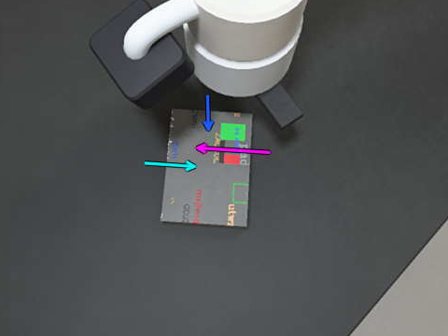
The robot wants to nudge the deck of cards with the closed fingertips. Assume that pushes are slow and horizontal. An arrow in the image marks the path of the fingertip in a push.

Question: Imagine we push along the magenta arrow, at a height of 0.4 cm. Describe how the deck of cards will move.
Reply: It slides, and turns counterclockwise by about 45° (seen from above).
